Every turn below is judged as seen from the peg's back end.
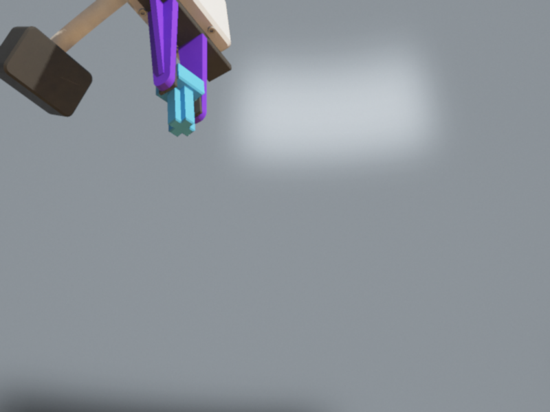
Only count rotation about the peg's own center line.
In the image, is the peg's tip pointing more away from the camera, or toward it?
toward
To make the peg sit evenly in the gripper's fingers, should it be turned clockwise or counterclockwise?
counterclockwise
